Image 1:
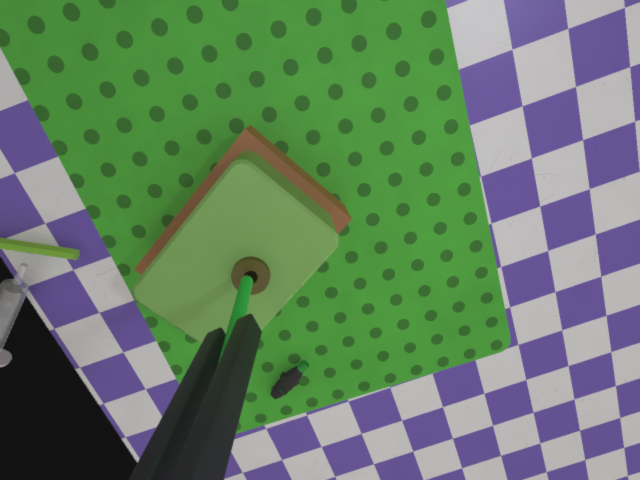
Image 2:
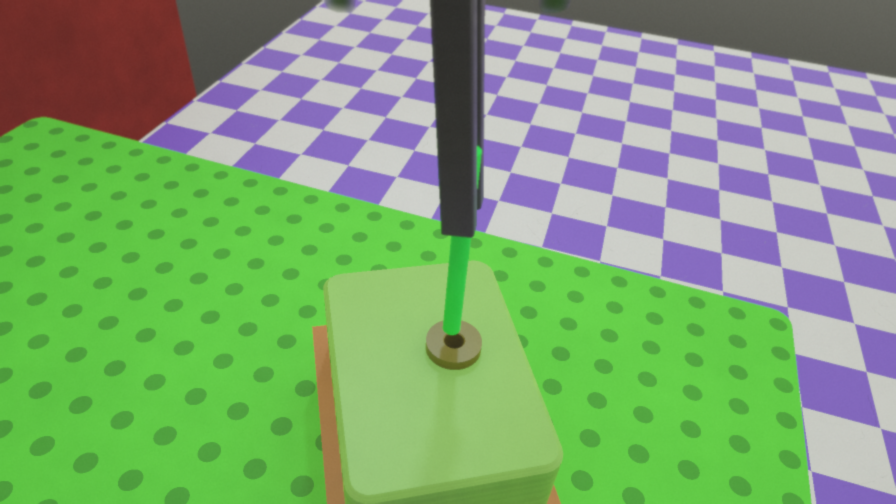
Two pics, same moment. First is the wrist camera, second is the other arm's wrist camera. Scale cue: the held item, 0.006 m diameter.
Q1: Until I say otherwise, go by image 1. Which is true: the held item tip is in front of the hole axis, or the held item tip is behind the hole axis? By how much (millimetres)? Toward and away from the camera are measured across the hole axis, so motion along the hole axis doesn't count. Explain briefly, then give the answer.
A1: Image 1: leading end at (246, 281), hole at (250, 277)
Image 2: leading end at (451, 328), hole at (454, 340)
Let g be the gap along the axis, d the offset away from image 1's camera, and s the offset to the right in image 1
s ≈ -1.4 mm
In image 1 it looks 2.2 mm out along the axis: 0.41 g + 0.91 d + 0.01 s = 2.2
In image 2 it looks 3.9 mm out along the axis: 0.65 g - 0.55 d + 0.53 s = 3.9
Solving: g = 6.7 mm, d = -0.6 mm
Answer: In front, 0.6 mm
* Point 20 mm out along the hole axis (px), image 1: (246, 294)
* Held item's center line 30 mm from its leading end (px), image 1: (239, 310)
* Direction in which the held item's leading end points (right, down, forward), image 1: [-0.06, -0.32, 0.94]
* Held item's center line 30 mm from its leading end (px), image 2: (458, 263)
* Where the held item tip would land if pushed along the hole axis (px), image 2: (450, 340)
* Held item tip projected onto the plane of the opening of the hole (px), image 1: (248, 275)
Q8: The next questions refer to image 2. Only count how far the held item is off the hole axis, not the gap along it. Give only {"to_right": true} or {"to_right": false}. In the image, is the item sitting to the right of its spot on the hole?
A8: {"to_right": false}
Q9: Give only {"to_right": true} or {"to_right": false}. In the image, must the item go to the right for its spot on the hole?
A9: {"to_right": true}
